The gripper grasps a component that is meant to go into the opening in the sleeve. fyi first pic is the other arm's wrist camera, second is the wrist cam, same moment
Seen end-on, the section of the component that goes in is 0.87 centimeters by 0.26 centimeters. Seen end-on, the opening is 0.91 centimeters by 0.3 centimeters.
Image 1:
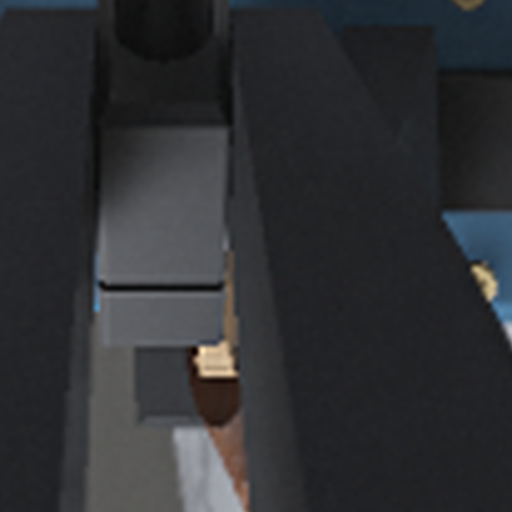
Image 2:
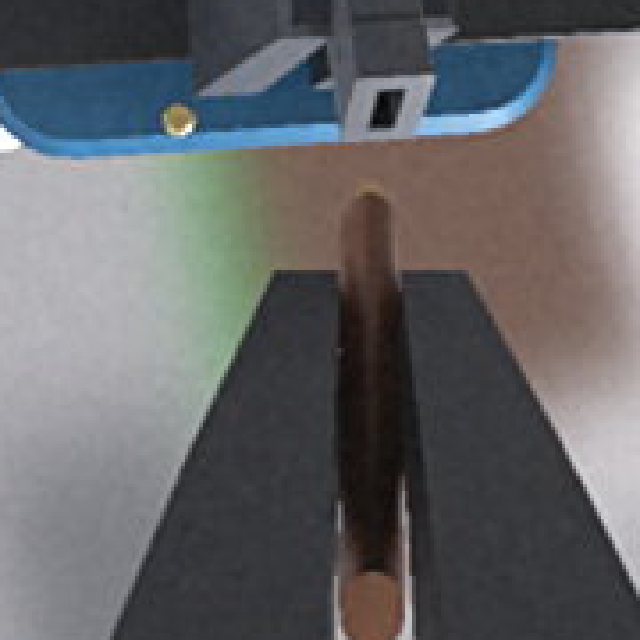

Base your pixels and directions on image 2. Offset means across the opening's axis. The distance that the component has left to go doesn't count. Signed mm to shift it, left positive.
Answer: -3.1 mm
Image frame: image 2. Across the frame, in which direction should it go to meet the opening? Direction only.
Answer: right
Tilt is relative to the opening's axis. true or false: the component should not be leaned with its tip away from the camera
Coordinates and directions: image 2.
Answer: true
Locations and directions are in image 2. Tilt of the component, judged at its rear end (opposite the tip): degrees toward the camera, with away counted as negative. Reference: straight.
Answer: 15°
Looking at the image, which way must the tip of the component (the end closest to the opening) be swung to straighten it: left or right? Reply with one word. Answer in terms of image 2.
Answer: left
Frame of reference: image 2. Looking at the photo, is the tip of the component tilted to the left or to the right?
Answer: To the right.
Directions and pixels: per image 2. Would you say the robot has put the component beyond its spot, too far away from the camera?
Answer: No
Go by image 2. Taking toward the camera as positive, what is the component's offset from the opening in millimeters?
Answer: 5.1 mm
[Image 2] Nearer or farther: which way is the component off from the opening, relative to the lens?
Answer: Nearer
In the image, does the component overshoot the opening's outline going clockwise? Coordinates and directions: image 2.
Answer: No.
